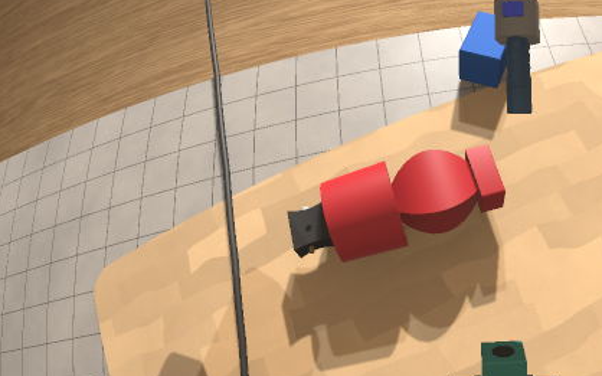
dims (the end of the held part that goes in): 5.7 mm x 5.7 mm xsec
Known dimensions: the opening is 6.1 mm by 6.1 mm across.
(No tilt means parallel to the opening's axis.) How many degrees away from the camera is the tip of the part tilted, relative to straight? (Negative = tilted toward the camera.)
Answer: -6°
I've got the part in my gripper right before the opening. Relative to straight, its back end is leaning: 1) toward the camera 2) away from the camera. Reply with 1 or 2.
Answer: 2
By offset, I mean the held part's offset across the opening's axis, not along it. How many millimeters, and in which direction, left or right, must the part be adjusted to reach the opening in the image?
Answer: 5 mm, left
